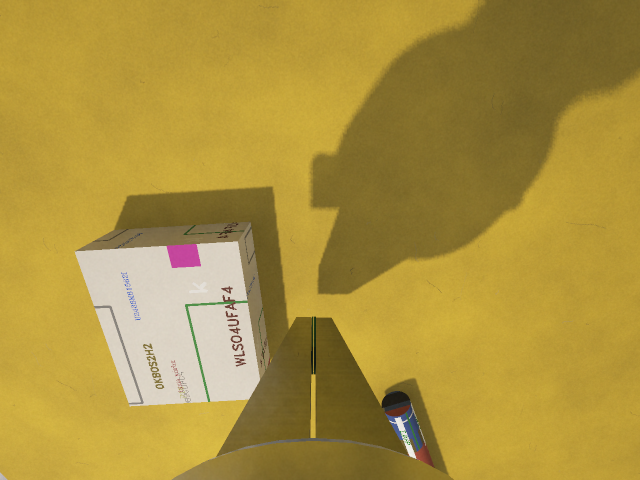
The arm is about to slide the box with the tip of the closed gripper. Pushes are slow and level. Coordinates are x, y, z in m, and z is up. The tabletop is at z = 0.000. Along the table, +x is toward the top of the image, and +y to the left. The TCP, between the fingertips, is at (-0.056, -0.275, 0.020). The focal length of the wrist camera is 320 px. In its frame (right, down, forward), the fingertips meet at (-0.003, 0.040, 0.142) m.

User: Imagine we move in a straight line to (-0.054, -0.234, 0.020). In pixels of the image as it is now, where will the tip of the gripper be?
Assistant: (219, 326)

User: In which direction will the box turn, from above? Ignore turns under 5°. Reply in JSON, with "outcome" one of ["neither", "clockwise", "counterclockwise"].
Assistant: {"outcome": "neither"}

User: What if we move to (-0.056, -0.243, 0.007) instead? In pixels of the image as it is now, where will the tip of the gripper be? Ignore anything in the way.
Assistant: (247, 313)

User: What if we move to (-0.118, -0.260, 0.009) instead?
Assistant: (286, 412)

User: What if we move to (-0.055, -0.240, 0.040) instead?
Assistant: (221, 360)

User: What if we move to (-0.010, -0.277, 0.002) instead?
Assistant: (317, 218)

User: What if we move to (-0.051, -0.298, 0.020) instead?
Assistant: (366, 318)

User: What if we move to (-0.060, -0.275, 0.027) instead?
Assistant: (313, 346)
